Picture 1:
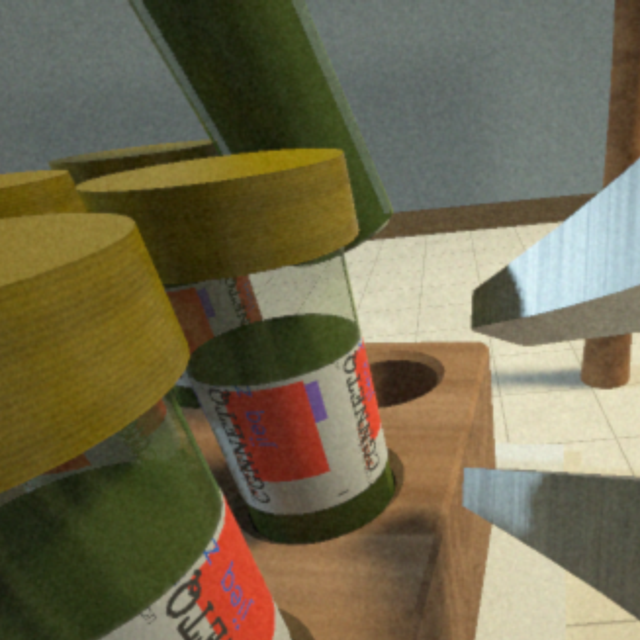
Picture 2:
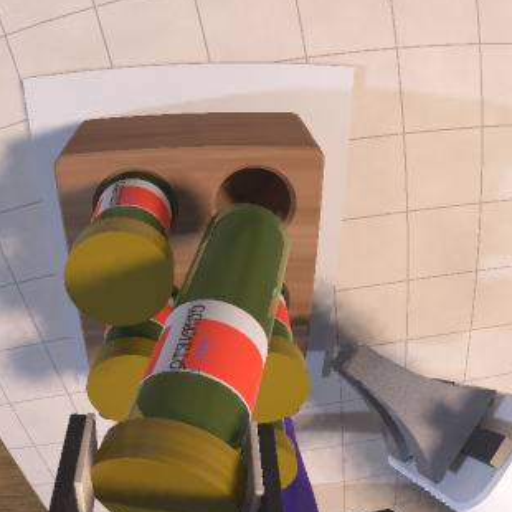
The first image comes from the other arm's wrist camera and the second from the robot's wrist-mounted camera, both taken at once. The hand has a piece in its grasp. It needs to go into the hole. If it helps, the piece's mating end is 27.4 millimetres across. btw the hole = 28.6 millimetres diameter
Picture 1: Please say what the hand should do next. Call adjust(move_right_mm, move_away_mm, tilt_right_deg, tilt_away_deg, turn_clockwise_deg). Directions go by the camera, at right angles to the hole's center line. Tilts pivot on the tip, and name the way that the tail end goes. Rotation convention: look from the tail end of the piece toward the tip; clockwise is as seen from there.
adjust(3.3, -4.2, 16, 2, 0)
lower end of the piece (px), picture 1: (340, 239)
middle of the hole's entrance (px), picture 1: (382, 377)
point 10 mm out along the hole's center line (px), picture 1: (375, 341)
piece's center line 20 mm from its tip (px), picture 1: (291, 143)
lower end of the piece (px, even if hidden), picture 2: (248, 238)
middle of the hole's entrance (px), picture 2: (253, 204)
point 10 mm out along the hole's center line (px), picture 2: (256, 215)
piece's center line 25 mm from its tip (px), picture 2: (233, 286)
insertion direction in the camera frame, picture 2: [0.02, -0.66, 0.75]
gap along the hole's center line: 33 mm
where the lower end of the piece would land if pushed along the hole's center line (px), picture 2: (241, 198)
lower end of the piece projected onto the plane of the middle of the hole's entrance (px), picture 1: (369, 372)
